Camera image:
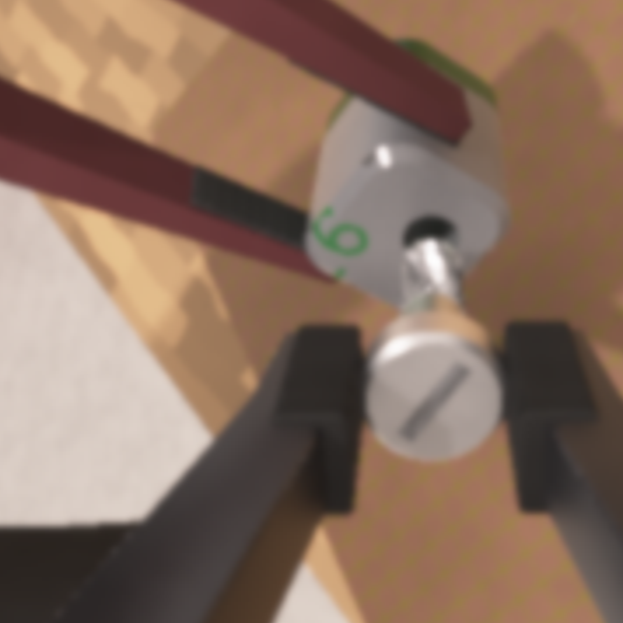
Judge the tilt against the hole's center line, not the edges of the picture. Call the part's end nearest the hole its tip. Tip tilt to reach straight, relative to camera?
16° toward the camera.
